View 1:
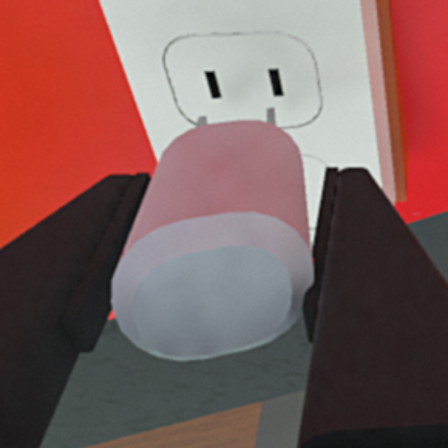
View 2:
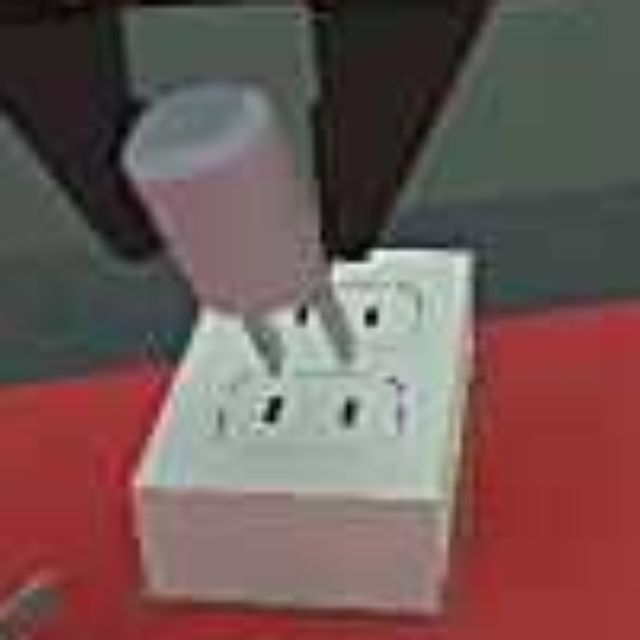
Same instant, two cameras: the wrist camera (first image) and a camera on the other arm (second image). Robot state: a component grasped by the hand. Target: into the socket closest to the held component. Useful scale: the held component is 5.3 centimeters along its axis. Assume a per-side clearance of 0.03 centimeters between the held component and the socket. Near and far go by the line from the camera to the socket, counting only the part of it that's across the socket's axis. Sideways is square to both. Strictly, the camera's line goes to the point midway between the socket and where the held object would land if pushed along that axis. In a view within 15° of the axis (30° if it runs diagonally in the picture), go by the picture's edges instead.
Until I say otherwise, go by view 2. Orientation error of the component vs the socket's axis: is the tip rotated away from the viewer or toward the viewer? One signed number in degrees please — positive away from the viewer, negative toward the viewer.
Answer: 13
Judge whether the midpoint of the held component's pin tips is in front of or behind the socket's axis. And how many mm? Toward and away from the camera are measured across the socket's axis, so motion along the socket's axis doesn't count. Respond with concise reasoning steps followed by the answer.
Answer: View 2: tip at (314, 358), socket at (311, 410)
View 1: tip at (239, 125), socket at (244, 83)
Let g be the gap along the axis, d the offset away from view 2's camera, and s the offset to the right in view 2
s ≈ 1.2 mm
In view 2 it looks 8.6 mm out along the axis: 0.83 g + 0.56 d = 8.6
In view 1 it looks 2.3 mm across the axis (right is positive): 0.64 d - 0.76 s = 2.3
Solving: g = 7.0 mm, d = 5.0 mm
Final answer: Behind, 5.0 mm
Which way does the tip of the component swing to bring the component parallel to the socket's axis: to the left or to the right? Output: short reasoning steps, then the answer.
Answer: Tip at (314, 358)
50 mm back along its center line: (196, 135)
If it were straight, that would be at (293, 78)
The difference has a component of 99.6 px to the left
At about 6.73 px/mm, that's 99.6 / 6.73 = 14.8 mm
Its tail end leans asin(14.8 / 50) = 17° that way, so its tip points to the right
Final answer: Left
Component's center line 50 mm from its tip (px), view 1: (217, 284)
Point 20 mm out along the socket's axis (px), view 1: (214, 151)
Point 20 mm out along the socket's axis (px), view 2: (303, 306)
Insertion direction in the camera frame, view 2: [0.10, 0.84, 0.54]
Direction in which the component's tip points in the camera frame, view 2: [0.40, 0.64, 0.66]
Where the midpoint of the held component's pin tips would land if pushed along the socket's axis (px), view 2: (317, 394)
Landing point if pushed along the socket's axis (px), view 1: (248, 103)
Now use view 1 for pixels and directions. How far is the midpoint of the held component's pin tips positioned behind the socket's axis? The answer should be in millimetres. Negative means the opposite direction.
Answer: 4.6
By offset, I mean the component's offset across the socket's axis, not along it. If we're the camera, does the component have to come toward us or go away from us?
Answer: toward us
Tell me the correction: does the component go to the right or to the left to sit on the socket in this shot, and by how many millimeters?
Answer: To the left, 2.2 millimeters
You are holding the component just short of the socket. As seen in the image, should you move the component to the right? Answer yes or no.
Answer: No
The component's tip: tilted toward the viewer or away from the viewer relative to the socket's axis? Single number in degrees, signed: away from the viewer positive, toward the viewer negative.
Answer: 21
